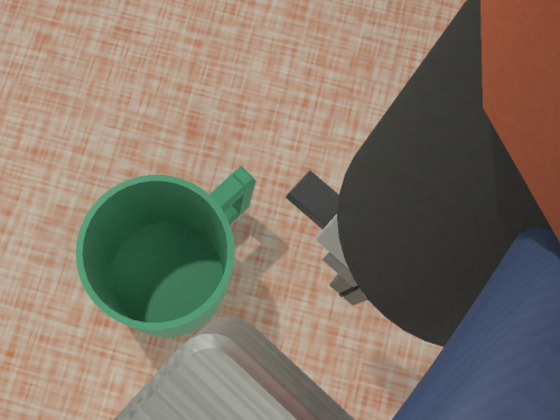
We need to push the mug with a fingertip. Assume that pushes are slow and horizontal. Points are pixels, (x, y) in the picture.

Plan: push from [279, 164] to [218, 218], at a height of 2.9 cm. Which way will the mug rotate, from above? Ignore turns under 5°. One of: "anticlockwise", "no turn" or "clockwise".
no turn
